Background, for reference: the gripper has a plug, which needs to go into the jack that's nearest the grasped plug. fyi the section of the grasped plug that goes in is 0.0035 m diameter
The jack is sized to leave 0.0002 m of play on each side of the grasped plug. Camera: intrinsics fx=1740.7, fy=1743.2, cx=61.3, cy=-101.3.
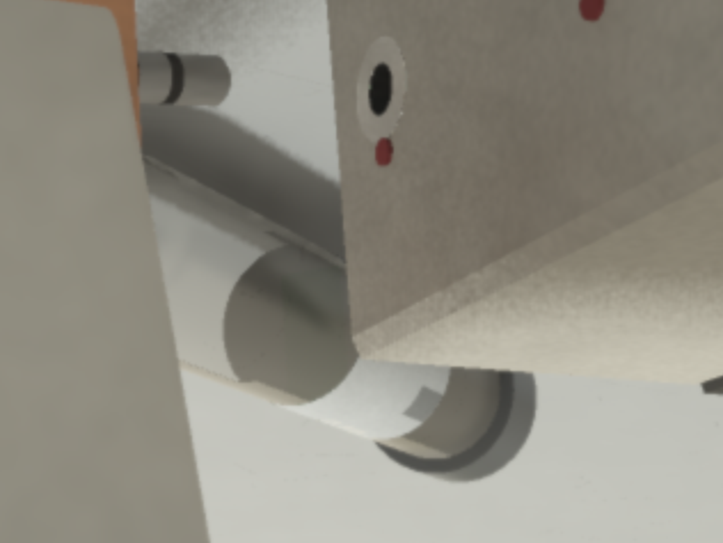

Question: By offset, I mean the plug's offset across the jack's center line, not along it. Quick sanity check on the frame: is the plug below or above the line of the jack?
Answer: Below
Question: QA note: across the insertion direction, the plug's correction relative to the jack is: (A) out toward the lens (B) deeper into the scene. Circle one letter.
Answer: B
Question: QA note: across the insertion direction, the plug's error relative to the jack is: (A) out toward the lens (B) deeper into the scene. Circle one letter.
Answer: A
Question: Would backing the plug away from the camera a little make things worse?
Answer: No
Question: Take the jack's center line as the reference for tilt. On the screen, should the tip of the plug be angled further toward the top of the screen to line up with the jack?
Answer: No
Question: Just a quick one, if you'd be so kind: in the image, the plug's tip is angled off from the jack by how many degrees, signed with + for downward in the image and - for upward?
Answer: -3°
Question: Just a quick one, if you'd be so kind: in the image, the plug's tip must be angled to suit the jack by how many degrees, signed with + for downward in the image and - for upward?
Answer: +3°
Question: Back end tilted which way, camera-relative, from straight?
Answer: Toward the camera.
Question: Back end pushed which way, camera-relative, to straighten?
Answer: Away from the camera.
